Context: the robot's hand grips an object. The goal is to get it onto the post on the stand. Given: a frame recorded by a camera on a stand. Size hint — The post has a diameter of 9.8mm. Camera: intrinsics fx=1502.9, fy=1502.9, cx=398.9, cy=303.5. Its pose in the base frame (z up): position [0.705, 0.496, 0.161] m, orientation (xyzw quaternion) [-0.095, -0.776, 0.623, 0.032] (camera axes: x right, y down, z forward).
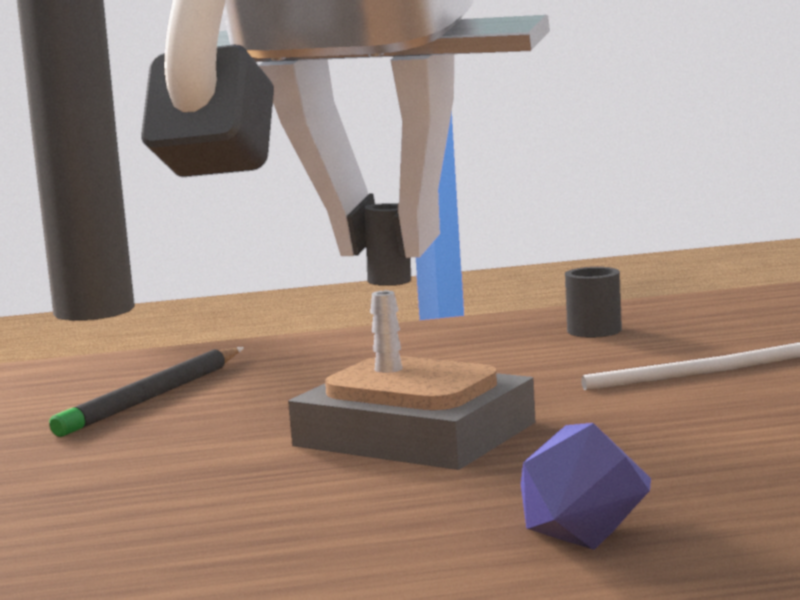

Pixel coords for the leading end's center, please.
[389, 281]
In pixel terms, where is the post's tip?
[383, 293]
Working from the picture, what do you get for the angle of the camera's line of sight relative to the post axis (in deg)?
77.6°
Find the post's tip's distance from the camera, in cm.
52.2 cm
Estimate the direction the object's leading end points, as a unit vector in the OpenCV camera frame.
[0.03, 0.97, 0.24]
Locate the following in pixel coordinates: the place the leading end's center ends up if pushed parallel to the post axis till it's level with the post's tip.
[390, 292]
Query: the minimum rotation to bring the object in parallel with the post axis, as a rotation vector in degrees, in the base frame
[1, 2, 0]
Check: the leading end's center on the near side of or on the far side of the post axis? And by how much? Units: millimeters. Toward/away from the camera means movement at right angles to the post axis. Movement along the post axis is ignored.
Far side, 1.0 mm
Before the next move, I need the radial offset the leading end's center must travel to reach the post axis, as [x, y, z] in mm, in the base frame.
[2.5, 0.6, 0.0]
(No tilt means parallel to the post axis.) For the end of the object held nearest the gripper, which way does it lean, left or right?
right
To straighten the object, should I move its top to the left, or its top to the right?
Top to the left
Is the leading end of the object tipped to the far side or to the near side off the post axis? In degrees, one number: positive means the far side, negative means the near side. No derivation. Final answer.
1.0
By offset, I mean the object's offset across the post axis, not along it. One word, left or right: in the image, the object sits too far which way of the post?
right
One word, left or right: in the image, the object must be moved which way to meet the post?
left
